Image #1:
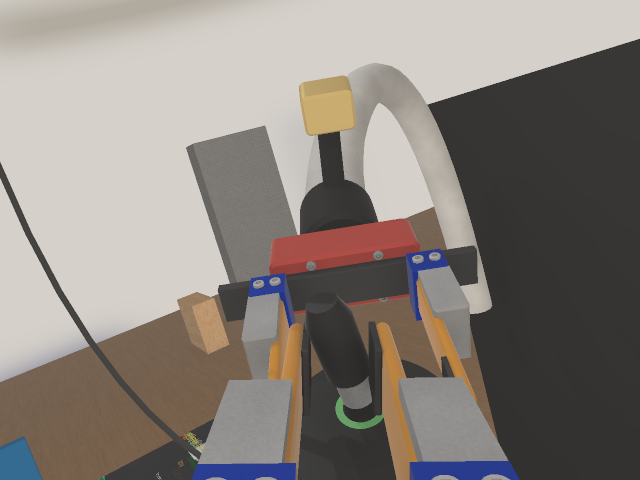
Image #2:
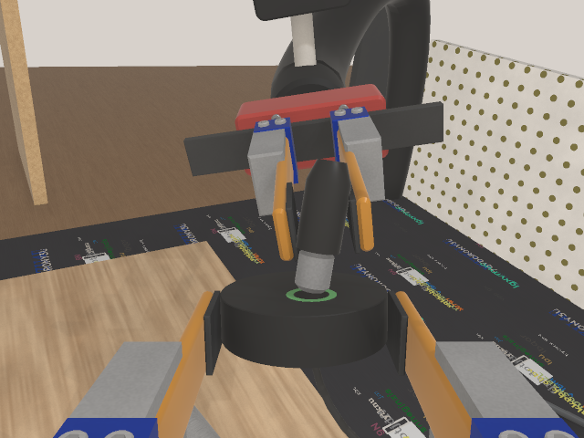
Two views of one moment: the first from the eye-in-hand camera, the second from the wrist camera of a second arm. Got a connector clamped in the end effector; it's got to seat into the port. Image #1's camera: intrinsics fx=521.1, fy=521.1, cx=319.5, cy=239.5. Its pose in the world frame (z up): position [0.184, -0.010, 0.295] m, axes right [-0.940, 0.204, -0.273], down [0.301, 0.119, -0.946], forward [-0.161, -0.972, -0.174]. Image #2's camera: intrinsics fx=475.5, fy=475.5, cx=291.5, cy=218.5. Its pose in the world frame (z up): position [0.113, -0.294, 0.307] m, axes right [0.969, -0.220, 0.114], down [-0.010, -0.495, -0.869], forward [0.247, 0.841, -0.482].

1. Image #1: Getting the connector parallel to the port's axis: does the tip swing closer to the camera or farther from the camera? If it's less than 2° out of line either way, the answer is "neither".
neither
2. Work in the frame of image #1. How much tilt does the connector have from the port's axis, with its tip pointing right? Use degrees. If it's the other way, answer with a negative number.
10
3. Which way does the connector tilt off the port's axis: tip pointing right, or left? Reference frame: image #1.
Right
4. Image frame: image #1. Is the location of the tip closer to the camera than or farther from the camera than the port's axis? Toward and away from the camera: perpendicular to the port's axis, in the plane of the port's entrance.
Farther
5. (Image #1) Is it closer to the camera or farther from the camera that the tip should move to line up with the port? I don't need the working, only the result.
Closer
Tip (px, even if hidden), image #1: (360, 397)
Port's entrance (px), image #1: (361, 407)
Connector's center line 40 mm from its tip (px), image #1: (325, 311)
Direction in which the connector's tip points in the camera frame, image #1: [0.30, 0.80, 0.52]
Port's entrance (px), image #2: (311, 294)
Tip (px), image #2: (311, 289)
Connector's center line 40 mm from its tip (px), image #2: (330, 172)
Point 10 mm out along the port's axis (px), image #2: (311, 265)
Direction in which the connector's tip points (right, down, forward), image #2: [-0.15, 0.98, 0.13]
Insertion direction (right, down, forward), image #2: [0.02, 0.99, 0.12]
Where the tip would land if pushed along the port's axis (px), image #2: (311, 296)
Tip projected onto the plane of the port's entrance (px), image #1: (360, 402)
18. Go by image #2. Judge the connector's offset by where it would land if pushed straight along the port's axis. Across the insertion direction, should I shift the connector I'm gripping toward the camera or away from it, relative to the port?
I should shift it away from the camera.
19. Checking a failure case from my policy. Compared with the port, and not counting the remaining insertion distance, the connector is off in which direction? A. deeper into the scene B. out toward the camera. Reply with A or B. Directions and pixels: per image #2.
B
